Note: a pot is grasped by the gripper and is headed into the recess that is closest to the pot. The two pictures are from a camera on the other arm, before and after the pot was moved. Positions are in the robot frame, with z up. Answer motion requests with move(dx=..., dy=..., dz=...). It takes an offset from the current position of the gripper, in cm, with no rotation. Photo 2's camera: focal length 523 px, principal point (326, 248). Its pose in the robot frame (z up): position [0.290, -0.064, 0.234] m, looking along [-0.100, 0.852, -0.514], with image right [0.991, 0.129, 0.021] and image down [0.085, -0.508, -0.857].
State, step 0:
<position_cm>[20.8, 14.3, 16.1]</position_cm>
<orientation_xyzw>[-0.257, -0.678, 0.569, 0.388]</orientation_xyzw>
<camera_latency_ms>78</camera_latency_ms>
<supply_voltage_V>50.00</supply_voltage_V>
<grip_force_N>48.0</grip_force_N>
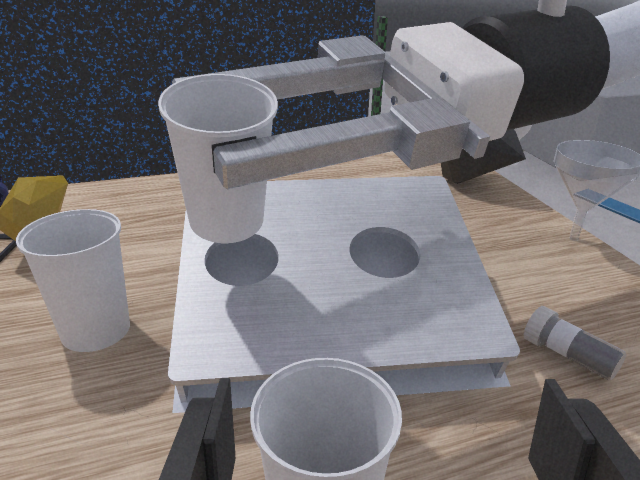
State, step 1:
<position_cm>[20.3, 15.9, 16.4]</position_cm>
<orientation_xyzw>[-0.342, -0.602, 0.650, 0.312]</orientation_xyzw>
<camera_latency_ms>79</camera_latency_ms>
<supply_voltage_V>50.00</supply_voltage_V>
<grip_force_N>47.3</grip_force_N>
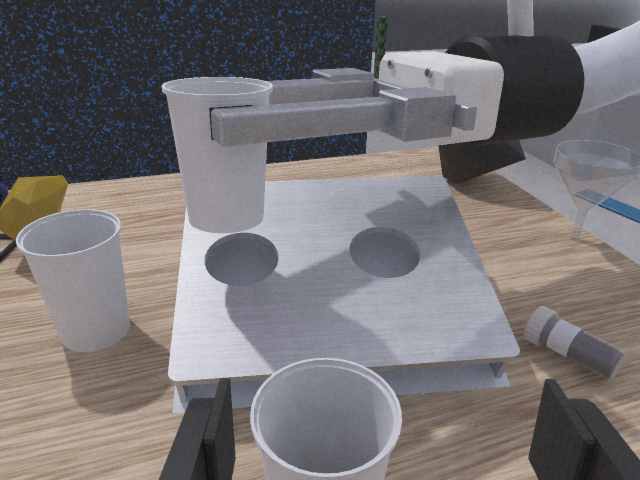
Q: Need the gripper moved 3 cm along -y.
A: move(dx=0.0, dy=-3.0, dz=0.0)
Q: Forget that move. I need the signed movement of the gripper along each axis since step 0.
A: [-0.5, 1.6, 0.3]
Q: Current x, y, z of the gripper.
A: [20.3, 15.9, 16.4]
